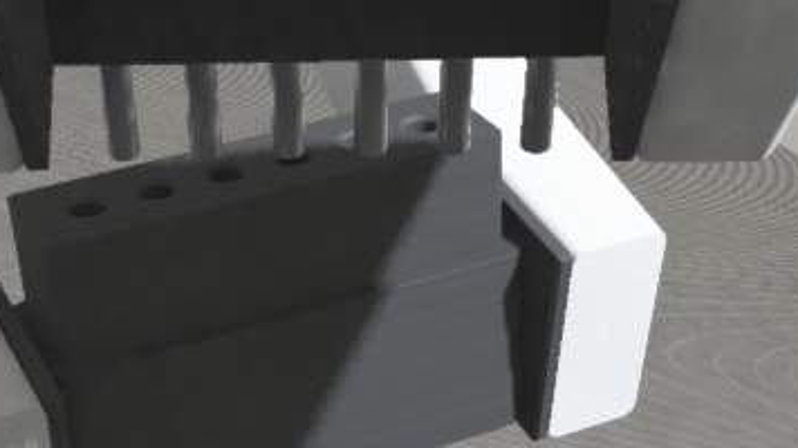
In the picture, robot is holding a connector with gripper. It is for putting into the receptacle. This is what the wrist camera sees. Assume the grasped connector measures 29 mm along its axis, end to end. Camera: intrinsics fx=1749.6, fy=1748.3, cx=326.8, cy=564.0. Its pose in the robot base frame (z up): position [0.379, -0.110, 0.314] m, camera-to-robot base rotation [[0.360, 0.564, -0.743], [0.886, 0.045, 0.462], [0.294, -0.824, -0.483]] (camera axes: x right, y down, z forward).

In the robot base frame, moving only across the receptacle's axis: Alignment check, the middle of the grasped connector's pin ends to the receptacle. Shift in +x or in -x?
-x
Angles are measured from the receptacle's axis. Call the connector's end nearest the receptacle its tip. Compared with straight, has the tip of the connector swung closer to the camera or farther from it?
farther
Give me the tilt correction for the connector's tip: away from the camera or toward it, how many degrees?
Toward the camera, 11.3°
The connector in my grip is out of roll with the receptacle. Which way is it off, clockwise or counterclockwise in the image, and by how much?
Clockwise, by 24.7°.
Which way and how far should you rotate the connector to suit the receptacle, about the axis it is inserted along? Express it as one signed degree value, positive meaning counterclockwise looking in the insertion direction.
+24.7°
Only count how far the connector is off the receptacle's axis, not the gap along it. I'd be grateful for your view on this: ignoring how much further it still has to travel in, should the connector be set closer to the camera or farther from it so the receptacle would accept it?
farther
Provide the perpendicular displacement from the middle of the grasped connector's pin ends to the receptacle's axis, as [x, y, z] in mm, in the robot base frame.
[-13.2, -0.5, -0.2]
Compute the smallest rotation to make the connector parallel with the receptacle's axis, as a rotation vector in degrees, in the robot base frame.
[-2, -10, -4]
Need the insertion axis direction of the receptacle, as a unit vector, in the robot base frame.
[0.00, 0.37, -0.93]
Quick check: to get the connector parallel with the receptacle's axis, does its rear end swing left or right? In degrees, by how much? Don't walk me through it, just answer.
1.5° left
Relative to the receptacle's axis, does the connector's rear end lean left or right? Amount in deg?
1.5° right
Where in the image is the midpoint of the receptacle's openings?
(259, 163)
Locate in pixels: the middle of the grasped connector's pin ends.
(329, 148)
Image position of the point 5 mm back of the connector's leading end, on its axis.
(328, 78)
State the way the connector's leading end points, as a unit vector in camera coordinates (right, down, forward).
[0.01, 0.65, 0.76]
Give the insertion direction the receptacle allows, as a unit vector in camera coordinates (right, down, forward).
[0.05, 0.78, 0.62]
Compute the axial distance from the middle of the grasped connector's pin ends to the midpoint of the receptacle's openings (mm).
7
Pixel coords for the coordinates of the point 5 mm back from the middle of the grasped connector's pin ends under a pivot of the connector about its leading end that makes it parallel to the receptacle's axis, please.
(325, 70)
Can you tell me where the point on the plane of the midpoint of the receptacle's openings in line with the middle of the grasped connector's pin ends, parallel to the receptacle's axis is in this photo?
(334, 243)
